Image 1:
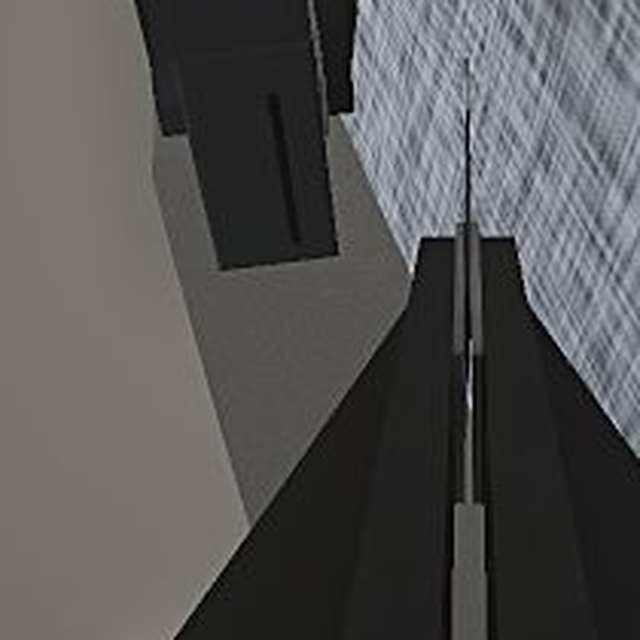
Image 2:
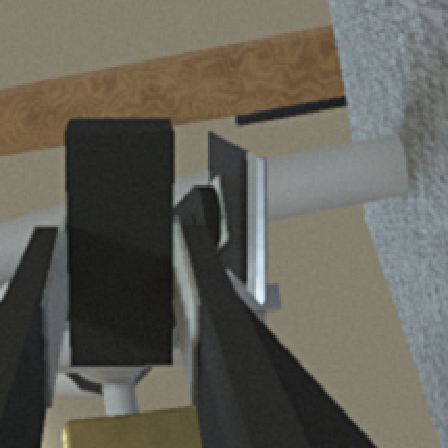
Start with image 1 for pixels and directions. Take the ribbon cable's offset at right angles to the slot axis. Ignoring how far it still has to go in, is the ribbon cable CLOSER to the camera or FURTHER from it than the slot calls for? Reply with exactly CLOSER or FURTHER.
CLOSER

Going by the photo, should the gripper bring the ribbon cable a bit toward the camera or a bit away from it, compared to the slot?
A bit away from the camera, 2.4 mm.

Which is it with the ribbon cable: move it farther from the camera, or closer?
Move it farther from the camera, 2.4 mm.

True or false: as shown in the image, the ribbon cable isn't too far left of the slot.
True

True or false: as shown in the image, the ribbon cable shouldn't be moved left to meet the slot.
False

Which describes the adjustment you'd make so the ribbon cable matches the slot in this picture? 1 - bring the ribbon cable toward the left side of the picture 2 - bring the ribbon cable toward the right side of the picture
1

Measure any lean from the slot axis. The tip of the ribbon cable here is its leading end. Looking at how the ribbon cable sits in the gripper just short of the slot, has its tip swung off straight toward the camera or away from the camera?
Its tip has swung 2.1° away from the camera.

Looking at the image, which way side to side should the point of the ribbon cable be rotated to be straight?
Left
